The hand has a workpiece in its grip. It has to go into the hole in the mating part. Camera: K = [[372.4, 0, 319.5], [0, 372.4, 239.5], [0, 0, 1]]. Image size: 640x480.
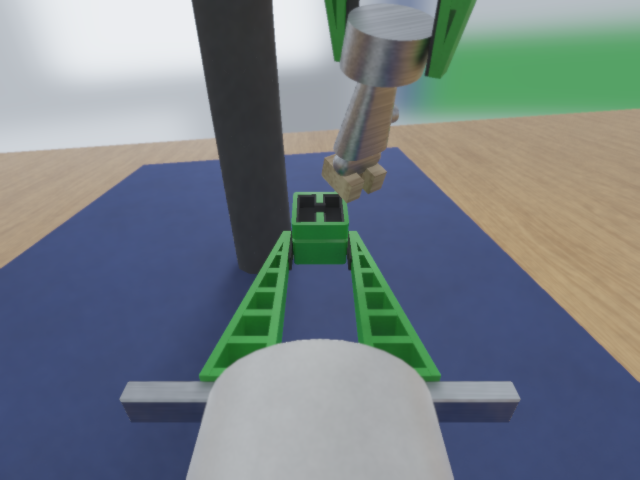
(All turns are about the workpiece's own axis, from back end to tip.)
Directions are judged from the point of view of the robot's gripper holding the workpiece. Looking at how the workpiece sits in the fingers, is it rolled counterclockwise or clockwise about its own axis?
clockwise
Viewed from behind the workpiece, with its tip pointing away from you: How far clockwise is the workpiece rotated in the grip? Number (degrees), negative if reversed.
25.9
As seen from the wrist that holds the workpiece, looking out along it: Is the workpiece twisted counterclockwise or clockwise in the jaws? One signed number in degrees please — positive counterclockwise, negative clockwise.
-25.9
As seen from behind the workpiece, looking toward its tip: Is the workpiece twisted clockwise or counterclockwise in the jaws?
clockwise
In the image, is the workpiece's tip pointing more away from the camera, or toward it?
away
